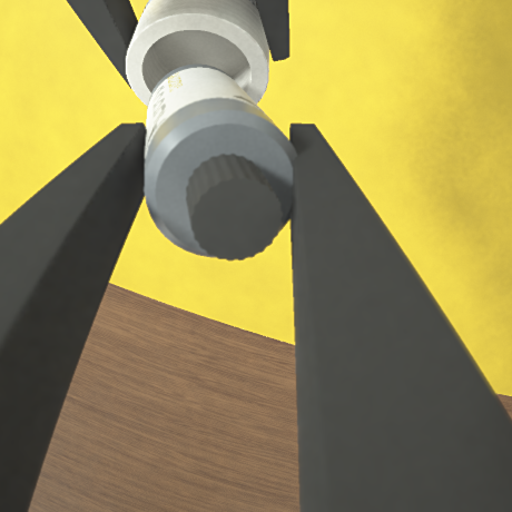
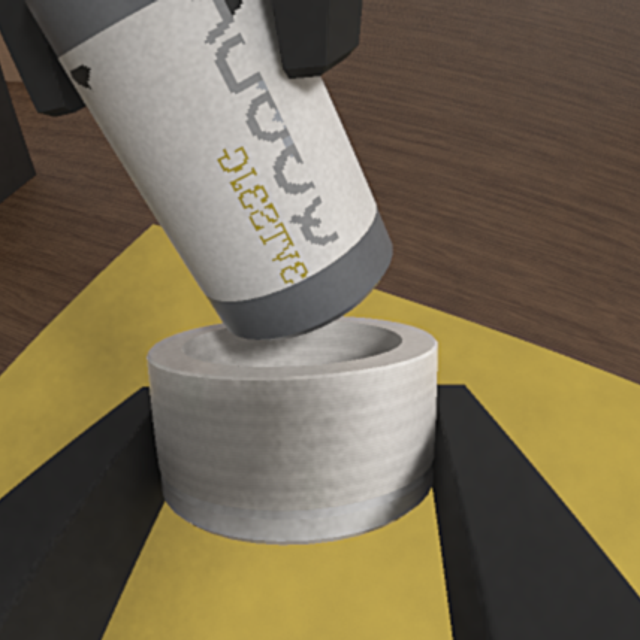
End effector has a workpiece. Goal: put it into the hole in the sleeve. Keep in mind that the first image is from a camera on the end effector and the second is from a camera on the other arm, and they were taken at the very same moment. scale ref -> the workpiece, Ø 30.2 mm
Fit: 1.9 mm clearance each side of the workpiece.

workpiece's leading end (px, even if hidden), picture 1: [196, 111]
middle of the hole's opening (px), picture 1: [196, 75]
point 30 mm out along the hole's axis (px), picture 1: [182, 147]
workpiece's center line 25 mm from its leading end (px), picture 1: [204, 133]
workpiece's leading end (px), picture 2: [309, 286]
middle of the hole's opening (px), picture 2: [292, 339]
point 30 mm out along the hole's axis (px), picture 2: [287, 144]
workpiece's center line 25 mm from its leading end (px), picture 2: [241, 156]
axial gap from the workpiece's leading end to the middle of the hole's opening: 7.2 mm
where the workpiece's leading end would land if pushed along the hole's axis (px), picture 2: [310, 329]
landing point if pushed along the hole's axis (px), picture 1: [198, 95]

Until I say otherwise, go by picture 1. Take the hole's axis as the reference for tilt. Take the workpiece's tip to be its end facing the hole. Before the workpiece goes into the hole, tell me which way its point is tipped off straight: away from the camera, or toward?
Away

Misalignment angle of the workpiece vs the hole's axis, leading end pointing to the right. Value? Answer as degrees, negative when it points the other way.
-7

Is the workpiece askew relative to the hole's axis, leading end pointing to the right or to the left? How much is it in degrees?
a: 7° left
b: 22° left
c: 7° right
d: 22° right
a

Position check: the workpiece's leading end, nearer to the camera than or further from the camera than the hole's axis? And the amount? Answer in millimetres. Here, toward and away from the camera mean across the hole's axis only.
8.3 mm further
